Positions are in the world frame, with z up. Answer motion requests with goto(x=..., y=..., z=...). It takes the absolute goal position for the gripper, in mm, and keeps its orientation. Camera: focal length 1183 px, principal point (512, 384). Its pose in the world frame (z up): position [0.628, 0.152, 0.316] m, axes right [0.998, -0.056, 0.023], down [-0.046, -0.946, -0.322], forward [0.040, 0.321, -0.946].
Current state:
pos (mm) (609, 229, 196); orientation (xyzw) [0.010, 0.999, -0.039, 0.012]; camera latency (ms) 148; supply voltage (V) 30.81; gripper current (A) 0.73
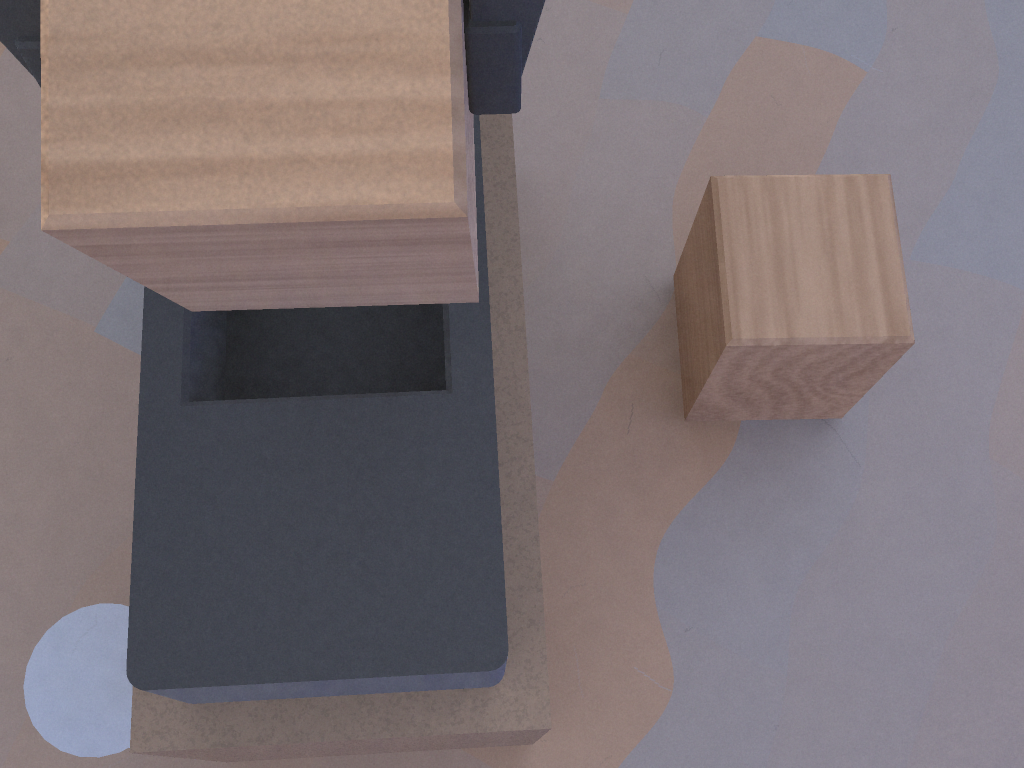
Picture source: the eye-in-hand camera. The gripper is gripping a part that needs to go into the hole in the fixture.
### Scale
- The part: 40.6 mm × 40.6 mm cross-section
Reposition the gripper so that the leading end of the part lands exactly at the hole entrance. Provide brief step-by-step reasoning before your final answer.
Now at (609, 229, 196)
Move by (-6, -4, -28)
x: 609 - 6 = 603
y: 229 - 4 = 225
z: 196 - 28 = 168
=> goto(x=603, y=225, z=168)
